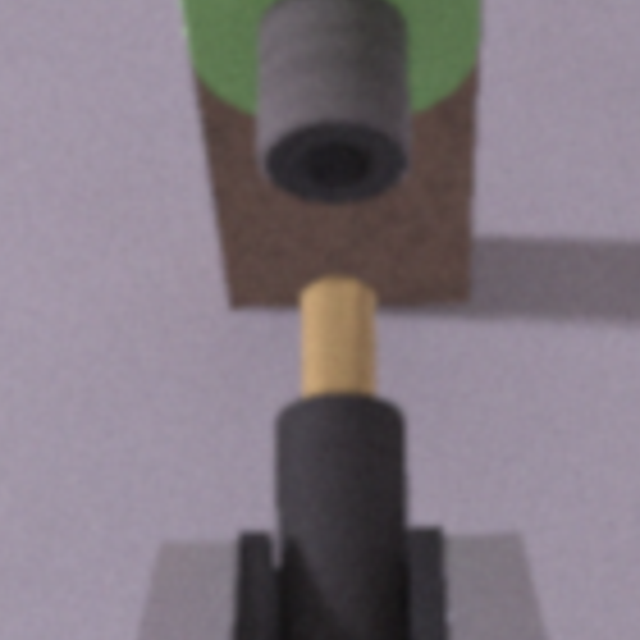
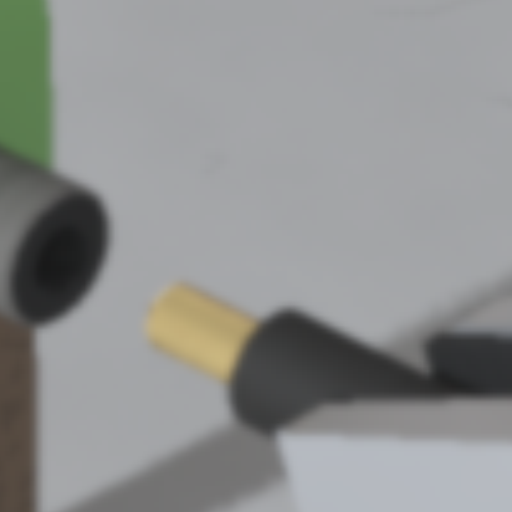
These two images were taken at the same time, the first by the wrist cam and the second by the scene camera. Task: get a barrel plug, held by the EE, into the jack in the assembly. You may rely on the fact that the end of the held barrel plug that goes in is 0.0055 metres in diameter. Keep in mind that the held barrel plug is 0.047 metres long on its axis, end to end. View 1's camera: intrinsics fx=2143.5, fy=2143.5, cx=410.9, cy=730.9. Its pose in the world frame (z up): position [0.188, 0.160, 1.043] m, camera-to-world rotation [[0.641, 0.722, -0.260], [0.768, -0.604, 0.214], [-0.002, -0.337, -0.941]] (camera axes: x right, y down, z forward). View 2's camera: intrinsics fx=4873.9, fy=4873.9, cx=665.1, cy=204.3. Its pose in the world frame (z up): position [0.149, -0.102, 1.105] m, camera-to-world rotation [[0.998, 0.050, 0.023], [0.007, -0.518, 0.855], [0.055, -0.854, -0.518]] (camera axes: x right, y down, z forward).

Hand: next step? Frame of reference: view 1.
It's lined up and straight, so push it straight in.
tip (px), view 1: [338, 290]
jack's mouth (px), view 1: [335, 164]
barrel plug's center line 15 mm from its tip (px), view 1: [341, 472]
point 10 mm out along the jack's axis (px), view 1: [337, 279]
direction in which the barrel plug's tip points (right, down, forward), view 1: [-0.03, -0.94, 0.34]
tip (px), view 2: [164, 312]
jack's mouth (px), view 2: [60, 259]
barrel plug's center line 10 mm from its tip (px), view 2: [261, 361]
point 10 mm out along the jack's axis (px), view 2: [154, 307]
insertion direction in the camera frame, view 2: [-0.78, -0.36, 0.51]
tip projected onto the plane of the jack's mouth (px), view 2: [60, 259]
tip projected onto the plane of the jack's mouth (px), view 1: [335, 164]
